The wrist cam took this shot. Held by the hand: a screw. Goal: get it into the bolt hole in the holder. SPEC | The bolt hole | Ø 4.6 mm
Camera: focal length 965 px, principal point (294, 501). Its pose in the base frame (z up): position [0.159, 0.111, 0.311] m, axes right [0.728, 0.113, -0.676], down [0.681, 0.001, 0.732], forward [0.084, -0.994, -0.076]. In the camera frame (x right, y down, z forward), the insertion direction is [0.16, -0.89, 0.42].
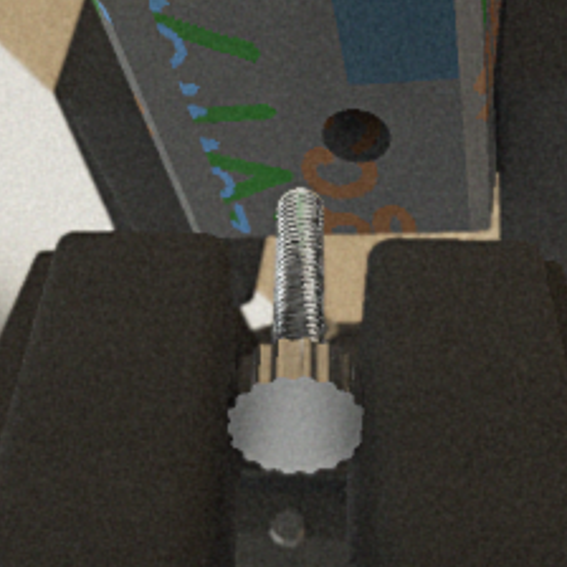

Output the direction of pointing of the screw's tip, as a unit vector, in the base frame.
[-0.46, -0.62, -0.63]
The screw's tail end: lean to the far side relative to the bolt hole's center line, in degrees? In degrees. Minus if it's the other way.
-14.8
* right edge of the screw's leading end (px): (324, 210)
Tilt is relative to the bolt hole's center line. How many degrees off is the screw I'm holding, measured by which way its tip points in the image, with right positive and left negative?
-6.5°
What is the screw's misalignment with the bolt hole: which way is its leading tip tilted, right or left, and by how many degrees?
Left, 6.5 degrees
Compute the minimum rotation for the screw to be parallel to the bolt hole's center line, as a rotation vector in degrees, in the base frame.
[14, -5, -6]
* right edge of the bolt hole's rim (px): (390, 143)
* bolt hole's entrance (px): (356, 136)
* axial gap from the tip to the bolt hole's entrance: 6.5 mm
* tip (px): (300, 207)
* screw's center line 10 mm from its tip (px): (298, 310)
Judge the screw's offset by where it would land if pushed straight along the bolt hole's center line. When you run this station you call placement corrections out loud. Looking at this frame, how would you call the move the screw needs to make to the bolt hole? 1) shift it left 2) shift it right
2
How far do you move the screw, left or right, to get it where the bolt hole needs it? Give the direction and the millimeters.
2.6 mm right
